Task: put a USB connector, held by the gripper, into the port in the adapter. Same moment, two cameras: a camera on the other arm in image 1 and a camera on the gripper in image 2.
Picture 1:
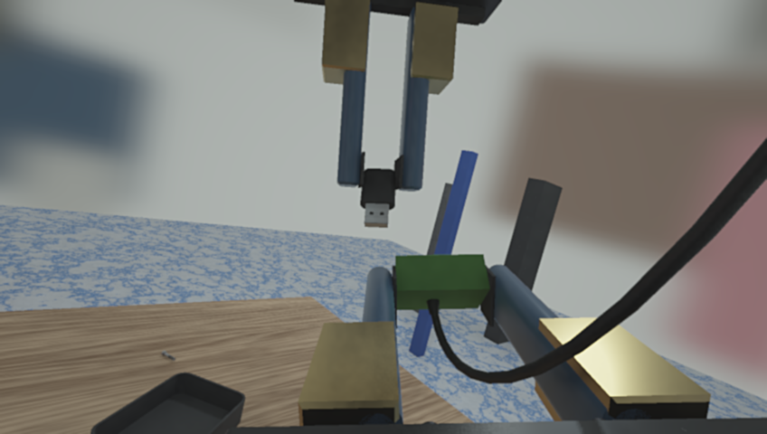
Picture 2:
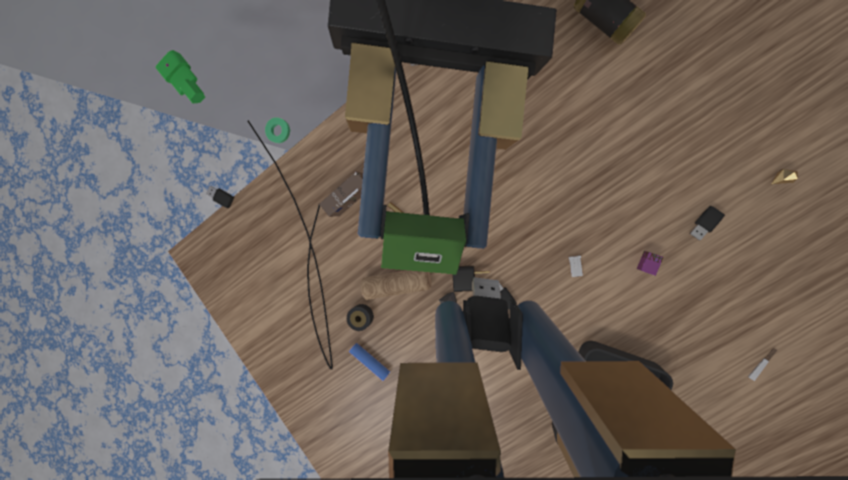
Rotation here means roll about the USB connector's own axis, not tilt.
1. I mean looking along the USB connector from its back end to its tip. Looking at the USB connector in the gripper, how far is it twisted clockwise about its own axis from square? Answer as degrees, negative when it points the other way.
8
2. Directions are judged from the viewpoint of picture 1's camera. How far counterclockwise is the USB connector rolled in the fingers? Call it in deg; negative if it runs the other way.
8
